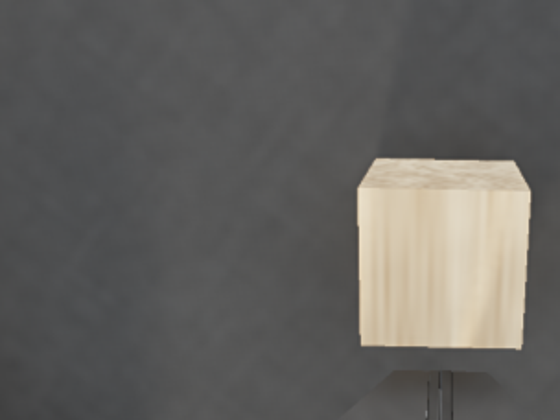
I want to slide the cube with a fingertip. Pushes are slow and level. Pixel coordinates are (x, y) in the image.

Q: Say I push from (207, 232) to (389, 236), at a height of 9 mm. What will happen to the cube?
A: It slides along with almost no turn.
